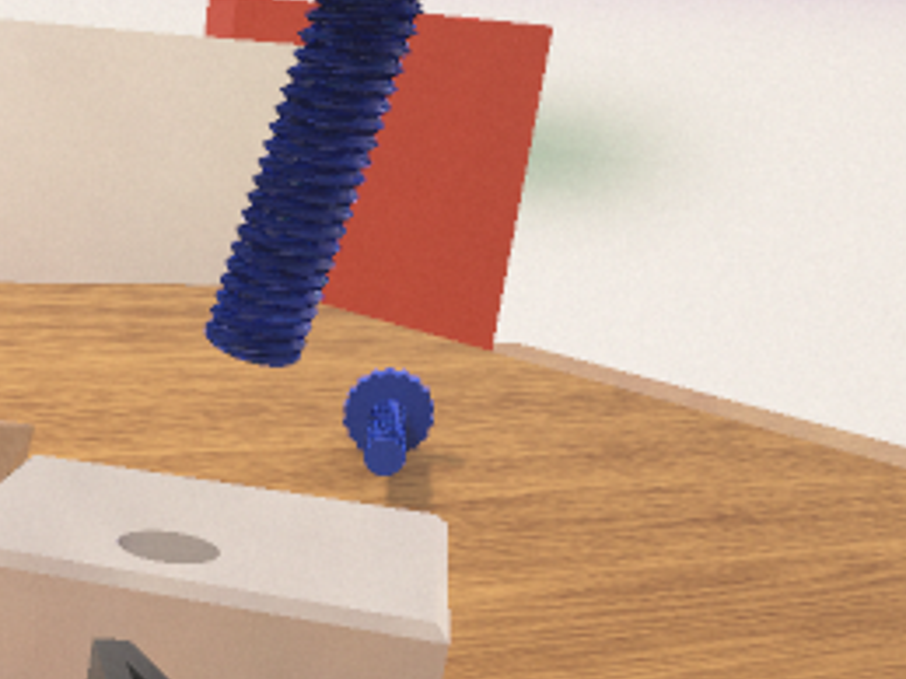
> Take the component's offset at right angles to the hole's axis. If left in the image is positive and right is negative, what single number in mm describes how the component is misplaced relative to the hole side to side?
-7 mm
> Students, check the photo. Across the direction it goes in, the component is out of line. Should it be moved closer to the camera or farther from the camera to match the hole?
Farther
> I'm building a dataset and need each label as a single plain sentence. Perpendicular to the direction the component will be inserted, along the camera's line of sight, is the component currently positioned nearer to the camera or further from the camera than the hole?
It is positioned nearer to the camera.
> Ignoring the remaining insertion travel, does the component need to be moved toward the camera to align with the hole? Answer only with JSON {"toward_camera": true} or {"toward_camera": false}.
{"toward_camera": false}
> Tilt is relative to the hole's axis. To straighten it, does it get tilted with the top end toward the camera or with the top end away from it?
Top away
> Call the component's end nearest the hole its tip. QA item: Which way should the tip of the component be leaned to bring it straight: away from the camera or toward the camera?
The tip should be leaned 10° toward the camera.
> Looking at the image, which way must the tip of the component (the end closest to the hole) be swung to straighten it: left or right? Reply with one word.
right
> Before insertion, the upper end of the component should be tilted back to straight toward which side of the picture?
Left
